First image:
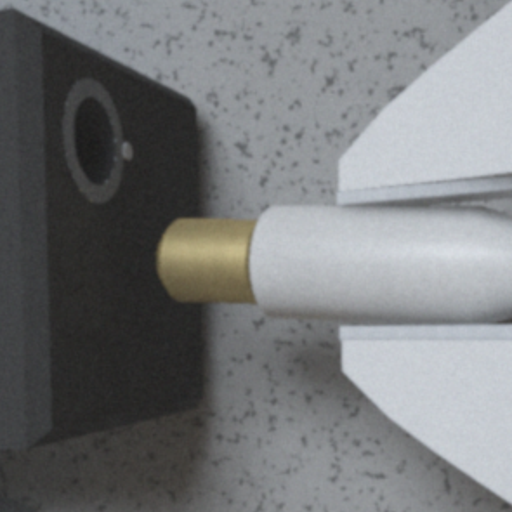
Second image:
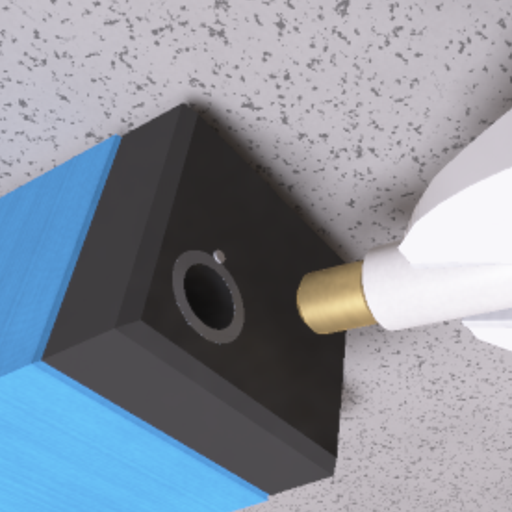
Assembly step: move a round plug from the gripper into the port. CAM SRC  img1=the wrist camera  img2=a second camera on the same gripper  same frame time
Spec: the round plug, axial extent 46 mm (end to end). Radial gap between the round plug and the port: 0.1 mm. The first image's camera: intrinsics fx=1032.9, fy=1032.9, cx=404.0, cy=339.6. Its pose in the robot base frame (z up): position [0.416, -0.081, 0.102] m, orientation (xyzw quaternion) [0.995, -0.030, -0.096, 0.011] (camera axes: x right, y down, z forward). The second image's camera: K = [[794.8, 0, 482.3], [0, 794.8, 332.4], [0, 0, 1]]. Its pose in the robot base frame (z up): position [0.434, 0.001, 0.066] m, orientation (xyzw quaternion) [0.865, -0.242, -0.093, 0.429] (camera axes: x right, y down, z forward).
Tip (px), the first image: [172, 260]
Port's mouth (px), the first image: [95, 141]
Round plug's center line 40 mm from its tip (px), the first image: [492, 267]
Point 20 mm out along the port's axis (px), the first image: [257, 132]
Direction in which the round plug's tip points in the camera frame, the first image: [-0.94, -0.04, 0.33]
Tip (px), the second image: [310, 304]
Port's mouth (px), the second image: [209, 296]
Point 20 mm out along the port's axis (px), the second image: [322, 248]
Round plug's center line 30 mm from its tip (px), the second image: [481, 267]
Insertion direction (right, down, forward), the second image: [-0.89, 0.32, 0.34]
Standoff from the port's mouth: 7 mm
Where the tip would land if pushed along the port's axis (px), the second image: [275, 319]
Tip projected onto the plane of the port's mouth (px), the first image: [119, 261]
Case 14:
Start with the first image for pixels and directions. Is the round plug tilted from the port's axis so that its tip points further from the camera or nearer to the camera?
Further
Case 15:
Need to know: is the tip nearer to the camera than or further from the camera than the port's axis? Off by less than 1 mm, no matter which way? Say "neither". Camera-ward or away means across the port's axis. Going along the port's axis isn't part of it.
Further
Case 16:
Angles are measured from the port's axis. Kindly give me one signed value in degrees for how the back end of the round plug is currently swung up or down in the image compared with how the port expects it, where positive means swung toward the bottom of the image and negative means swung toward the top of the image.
+2°
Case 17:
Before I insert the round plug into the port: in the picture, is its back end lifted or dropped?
Dropped
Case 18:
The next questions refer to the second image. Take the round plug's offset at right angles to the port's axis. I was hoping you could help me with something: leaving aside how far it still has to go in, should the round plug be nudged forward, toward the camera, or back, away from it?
forward
